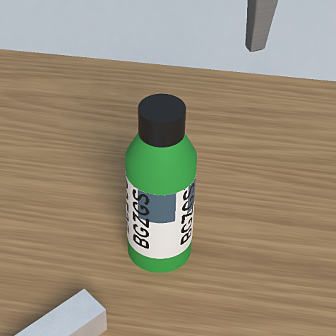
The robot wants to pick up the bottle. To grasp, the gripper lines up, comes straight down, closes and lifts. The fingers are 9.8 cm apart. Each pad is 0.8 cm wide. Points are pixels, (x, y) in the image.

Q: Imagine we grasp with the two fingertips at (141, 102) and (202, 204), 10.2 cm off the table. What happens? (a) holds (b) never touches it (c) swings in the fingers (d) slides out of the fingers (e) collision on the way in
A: a
